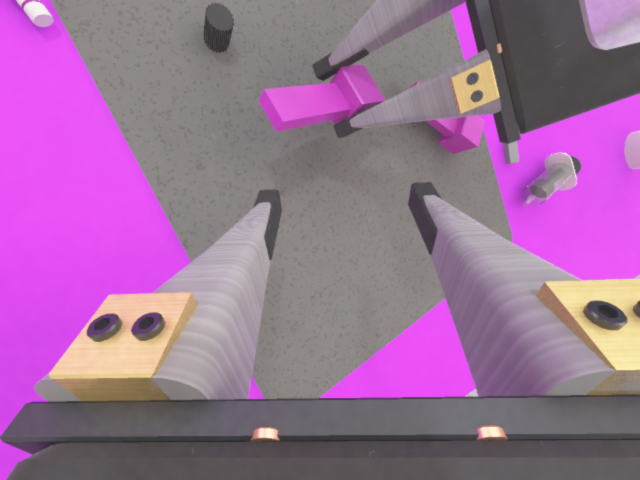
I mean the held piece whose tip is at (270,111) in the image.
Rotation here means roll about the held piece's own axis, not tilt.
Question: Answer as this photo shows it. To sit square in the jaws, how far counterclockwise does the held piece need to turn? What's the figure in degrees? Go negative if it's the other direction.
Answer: -15

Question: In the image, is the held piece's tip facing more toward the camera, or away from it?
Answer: toward
